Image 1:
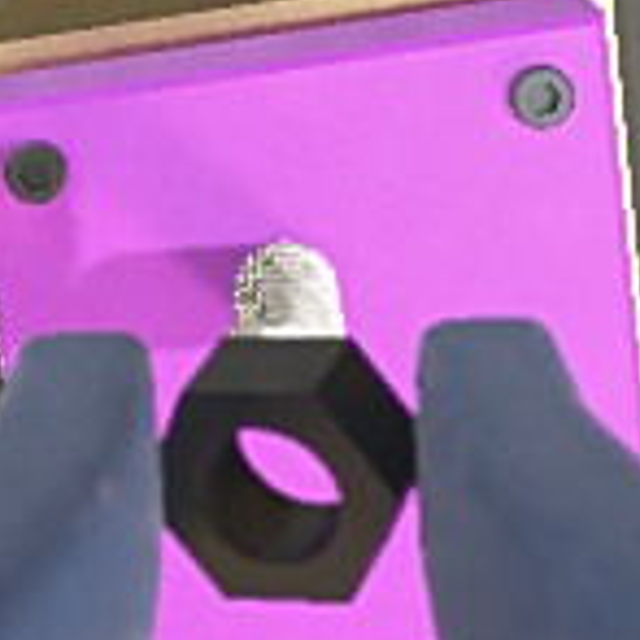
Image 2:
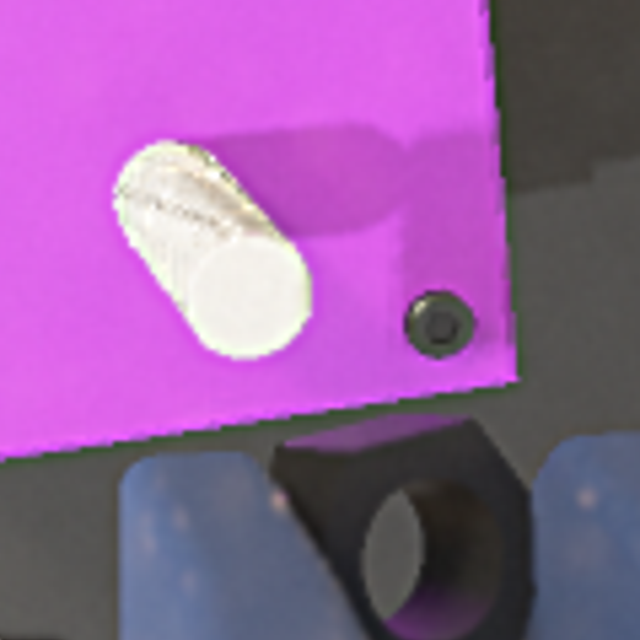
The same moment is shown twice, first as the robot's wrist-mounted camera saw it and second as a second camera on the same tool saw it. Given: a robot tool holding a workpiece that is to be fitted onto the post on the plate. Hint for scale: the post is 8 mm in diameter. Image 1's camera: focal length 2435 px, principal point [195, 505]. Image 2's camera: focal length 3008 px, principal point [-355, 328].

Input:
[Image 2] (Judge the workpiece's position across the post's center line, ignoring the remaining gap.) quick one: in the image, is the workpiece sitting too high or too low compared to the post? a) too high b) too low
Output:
b

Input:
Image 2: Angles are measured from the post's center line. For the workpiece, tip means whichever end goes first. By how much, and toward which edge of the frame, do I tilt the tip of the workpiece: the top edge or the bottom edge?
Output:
14° toward the top edge

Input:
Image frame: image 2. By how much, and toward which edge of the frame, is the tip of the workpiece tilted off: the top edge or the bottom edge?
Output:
14° toward the bottom edge

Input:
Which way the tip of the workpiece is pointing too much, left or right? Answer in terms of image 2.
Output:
It points too much to the left.

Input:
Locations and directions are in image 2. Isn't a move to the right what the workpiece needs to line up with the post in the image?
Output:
Yes

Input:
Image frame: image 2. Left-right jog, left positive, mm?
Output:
-0.6 mm

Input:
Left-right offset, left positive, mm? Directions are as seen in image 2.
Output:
0.6 mm
